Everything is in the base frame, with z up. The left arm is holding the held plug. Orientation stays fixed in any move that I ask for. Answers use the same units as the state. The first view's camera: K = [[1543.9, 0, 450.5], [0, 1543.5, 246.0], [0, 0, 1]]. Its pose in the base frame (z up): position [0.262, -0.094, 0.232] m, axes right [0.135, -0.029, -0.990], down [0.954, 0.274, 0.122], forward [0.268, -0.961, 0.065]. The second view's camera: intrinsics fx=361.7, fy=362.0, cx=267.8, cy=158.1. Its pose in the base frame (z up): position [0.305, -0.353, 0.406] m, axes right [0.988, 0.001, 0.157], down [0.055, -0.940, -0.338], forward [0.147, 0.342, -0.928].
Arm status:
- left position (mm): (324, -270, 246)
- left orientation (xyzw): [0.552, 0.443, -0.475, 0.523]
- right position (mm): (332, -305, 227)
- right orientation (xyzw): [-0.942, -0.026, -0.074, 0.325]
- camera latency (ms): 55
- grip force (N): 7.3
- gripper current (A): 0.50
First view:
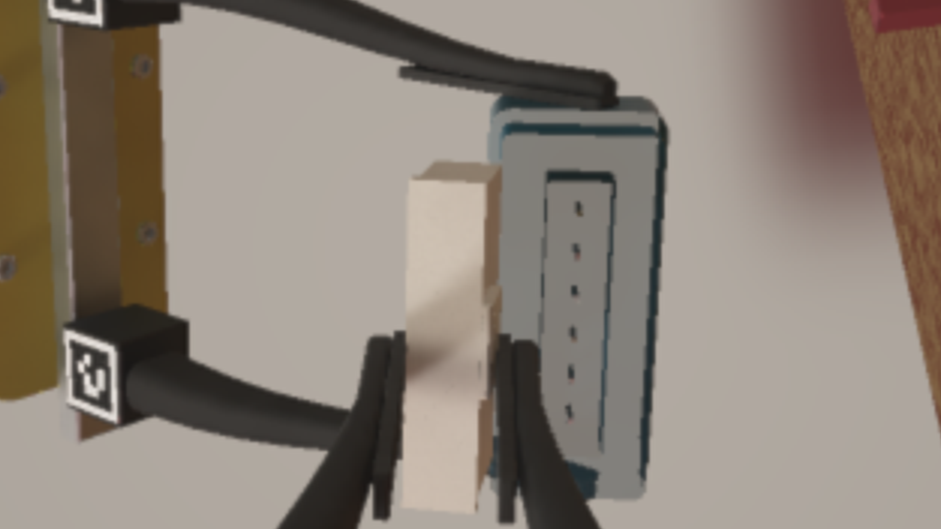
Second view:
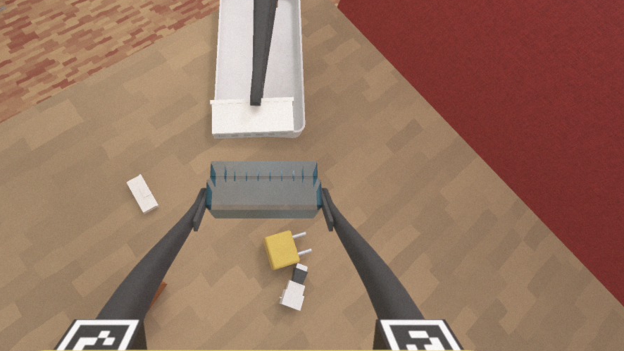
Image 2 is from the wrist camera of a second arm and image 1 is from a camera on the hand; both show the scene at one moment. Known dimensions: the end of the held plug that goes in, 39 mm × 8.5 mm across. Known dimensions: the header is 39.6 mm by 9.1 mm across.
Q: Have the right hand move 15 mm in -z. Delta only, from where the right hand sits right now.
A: (0, 0, -15)
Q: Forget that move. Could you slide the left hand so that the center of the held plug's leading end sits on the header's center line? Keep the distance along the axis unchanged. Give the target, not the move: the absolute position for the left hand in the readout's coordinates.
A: (331, -270, 232)
